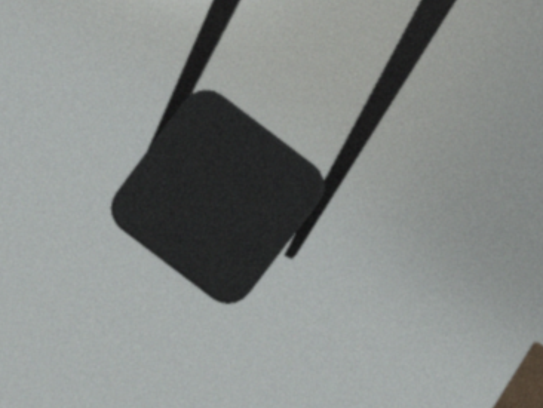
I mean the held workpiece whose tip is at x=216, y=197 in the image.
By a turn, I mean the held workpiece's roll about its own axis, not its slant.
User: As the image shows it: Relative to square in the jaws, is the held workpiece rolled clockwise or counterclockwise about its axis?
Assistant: Clockwise

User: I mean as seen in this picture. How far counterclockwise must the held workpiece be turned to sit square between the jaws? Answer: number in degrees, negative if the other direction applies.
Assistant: 9

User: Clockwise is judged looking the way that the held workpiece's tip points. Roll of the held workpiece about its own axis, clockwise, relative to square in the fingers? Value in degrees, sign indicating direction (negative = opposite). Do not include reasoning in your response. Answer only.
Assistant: -9

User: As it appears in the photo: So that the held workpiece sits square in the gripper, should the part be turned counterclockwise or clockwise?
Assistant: Counterclockwise
